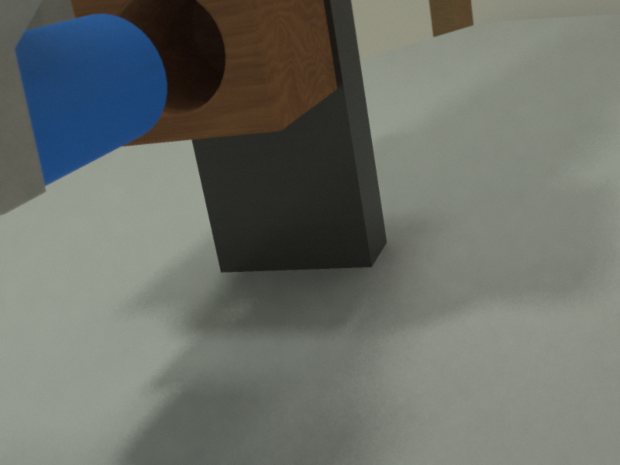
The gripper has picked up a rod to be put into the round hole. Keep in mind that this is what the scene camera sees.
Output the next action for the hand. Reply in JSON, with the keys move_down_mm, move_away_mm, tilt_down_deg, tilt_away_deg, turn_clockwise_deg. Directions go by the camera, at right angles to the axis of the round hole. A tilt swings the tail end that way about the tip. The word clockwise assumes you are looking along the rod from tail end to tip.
{"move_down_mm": -0.9, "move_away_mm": -2.0, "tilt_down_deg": 0, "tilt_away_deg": -1, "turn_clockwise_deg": 0}

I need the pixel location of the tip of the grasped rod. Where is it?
(109, 79)

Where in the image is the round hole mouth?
(167, 53)

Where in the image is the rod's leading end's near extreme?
(161, 59)

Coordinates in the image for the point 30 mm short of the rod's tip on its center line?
(35, 107)

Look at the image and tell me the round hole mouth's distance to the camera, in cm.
23.6 cm

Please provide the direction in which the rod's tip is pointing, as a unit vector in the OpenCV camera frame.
[0.32, -0.36, 0.88]

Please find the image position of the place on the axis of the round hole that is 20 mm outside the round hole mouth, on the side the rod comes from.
(130, 67)

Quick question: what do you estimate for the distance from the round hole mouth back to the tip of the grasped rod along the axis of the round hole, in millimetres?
28 mm

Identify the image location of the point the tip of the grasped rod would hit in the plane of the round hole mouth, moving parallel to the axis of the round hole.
(162, 59)

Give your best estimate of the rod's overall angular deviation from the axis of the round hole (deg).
1 deg
